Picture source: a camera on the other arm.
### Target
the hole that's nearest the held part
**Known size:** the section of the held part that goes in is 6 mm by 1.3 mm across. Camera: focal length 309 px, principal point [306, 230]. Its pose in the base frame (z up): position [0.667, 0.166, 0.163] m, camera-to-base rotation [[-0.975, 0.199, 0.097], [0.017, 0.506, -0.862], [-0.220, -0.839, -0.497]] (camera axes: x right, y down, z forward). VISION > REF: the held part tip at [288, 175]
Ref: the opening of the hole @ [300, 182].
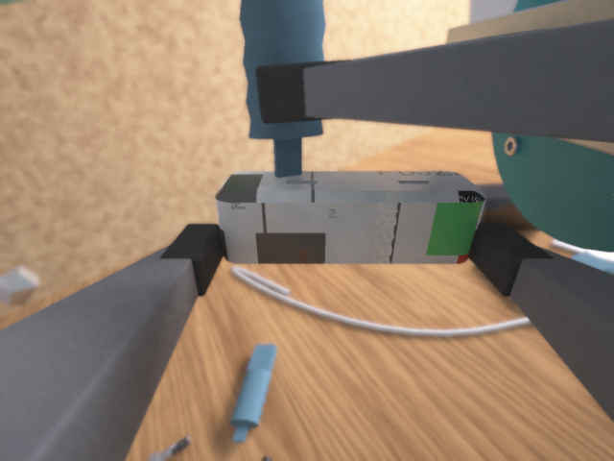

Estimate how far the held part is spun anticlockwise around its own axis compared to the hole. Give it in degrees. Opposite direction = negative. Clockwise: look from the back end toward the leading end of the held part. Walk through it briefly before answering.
Across its leading end, its midline runs from [276, 177] to [300, 173]
Matched to the hole, that would run from [274, 175] to [302, 175]
So it's rolled about 30° anticlockwise
So: 30
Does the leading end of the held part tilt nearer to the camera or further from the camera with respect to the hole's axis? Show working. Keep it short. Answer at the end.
Leading end at [288, 175]
30 mm back along its center line: [284, 8]
If it were straight, that would be at [283, 5]
The difference has a component of 1.9 px further from the camera
At about 0.93 px/mm, that's 1.9 / 0.93 = 2.0 mm
Its back end leans asin(2.0 / 30) = 4° that way, so its leading end points nearer to the camera
So: nearer
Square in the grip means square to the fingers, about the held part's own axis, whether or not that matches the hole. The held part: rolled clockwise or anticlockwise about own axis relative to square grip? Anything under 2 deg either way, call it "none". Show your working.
Across its leading end, its midline runs from [276, 177] to [300, 173]
Square in the fingers, that would run from [274, 175] to [302, 175]
So it's rolled about 30° anticlockwise
So: anticlockwise
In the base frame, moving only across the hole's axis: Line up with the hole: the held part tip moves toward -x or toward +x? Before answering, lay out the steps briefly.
Move to the right ≈ 2.5 mm, along [-0.97, -0.02, -0.22]
Move further from the camera ≈ -3.6 mm, along [0.03, -1.00, -0.03]
x: 2.5 × -0.97 + -3.6 × 0.03 = -2.5 mm
So: -x
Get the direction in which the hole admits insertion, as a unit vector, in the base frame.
[0.22, 0.04, -0.97]
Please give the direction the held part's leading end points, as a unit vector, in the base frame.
[0.22, 0.10, -0.97]
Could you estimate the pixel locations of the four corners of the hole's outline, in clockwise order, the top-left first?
[285, 180], [316, 180], [316, 183], [284, 183]
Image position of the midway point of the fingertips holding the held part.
[267, 89]
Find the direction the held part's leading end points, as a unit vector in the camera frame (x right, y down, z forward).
[0.00, 0.91, 0.41]
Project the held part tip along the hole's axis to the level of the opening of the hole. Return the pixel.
[288, 176]
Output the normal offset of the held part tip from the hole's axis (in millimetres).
4.4
